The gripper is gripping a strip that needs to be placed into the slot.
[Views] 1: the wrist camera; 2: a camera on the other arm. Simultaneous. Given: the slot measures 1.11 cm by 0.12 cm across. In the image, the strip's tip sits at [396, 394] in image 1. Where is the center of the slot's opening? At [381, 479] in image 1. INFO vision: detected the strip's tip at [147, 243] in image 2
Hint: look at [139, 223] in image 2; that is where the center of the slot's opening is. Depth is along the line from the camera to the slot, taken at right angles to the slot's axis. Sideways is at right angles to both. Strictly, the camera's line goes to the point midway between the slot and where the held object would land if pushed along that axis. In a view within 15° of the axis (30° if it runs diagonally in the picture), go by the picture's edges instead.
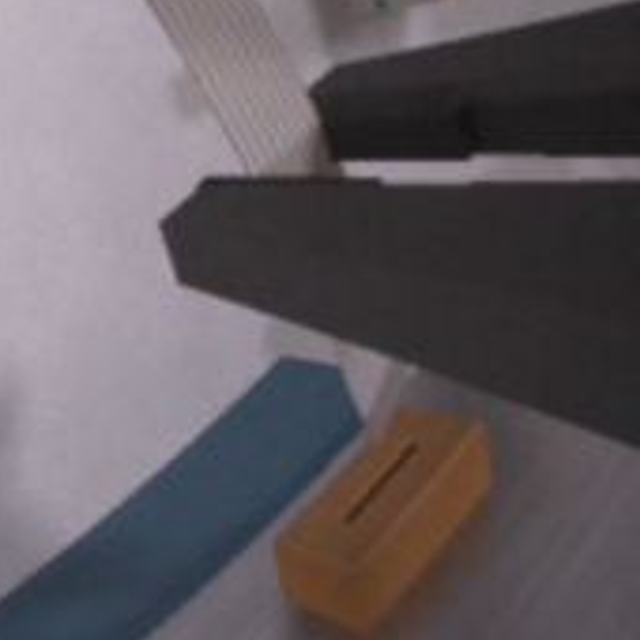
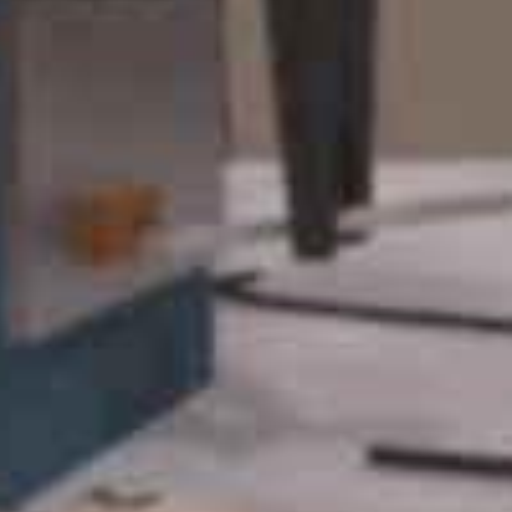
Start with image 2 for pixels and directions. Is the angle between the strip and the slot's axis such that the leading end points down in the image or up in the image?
down
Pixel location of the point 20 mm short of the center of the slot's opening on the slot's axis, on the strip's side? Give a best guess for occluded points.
[260, 225]
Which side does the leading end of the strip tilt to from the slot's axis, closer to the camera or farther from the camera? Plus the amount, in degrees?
closer, 16°
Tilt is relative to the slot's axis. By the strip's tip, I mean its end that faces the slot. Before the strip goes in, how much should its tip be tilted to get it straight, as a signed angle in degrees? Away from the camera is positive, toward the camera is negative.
+16°
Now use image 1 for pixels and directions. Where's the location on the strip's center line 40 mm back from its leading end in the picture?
[232, 47]
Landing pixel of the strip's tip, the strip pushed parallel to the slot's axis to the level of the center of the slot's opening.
[402, 431]
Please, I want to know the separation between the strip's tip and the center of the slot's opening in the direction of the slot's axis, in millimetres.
3.9 mm
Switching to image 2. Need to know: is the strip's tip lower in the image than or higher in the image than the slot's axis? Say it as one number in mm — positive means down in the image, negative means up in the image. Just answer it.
3.1
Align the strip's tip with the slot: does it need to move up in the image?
yes
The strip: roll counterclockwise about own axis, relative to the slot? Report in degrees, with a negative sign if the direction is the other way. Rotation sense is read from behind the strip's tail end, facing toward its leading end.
9
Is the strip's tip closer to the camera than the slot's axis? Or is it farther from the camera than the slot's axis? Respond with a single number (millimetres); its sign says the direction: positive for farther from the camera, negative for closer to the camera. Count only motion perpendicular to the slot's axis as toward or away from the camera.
-6.1
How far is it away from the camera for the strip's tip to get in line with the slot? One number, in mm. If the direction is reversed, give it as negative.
6.1
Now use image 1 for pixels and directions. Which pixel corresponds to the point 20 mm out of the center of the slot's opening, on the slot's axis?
[337, 276]
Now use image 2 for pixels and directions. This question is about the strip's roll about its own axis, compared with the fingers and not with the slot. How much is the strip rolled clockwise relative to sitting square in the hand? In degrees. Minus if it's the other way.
-9
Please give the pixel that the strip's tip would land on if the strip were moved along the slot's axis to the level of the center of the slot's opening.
[124, 243]
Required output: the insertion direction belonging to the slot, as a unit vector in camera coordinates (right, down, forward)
[-0.90, 0.02, 0.44]
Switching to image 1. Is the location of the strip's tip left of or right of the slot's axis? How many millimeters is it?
right, 2.9 mm
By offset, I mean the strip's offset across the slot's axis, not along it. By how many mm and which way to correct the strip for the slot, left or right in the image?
2.9 mm left
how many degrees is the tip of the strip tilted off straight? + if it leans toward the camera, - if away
-16°
